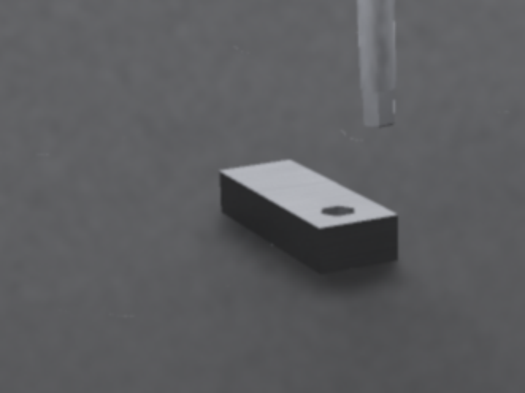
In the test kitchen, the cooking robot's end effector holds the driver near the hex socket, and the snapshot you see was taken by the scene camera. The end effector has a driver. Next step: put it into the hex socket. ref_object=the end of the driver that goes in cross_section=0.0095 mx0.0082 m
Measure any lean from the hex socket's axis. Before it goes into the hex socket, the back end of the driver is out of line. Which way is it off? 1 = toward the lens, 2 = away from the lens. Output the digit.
1

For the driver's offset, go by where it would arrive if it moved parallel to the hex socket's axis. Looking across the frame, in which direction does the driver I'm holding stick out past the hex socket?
To the right.

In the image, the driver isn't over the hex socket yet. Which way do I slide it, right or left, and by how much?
Left, 11 mm

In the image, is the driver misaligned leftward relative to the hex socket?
No

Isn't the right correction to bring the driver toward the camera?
Yes

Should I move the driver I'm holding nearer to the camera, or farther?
I should move it nearer.
